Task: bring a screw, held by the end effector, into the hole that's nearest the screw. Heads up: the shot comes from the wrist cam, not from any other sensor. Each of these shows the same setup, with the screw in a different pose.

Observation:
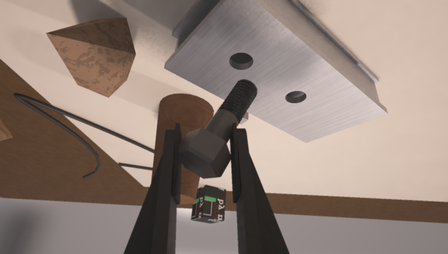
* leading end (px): (247, 88)
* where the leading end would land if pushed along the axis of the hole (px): (248, 58)
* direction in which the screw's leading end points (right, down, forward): [0.46, -0.71, 0.54]

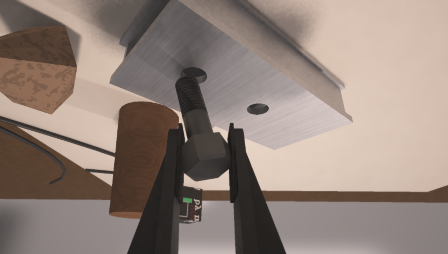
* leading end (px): (186, 83)
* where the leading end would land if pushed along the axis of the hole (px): (187, 79)
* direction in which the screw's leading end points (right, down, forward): [-0.26, -0.78, 0.57]

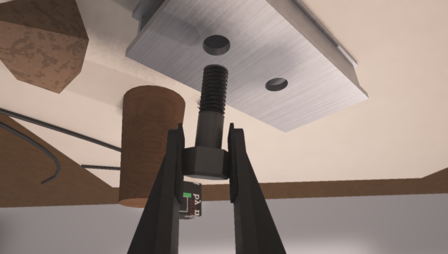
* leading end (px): (216, 70)
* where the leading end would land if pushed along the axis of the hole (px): (215, 51)
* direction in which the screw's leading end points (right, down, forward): [0.09, -0.96, 0.26]

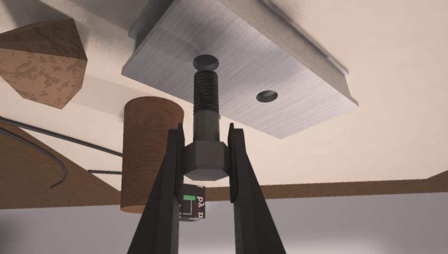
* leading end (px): (205, 76)
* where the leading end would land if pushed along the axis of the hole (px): (205, 63)
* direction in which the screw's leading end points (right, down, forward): [-0.03, -0.90, 0.44]
